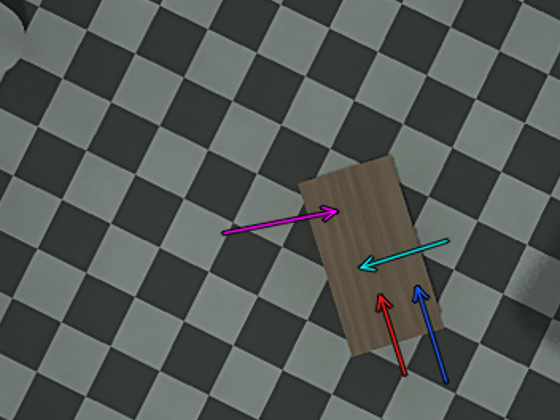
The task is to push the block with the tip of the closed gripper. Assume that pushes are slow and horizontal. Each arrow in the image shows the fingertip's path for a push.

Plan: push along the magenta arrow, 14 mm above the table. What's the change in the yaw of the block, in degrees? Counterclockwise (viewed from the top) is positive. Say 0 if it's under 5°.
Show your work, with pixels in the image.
The push goes from [223, 233] to [335, 211].
In the image, it goes mostly right.
The center of mass is at [369, 254].
The push's line passes above the center of mass.
Pushing right, above the center of mass, turns it clockwise.
Answer: -25
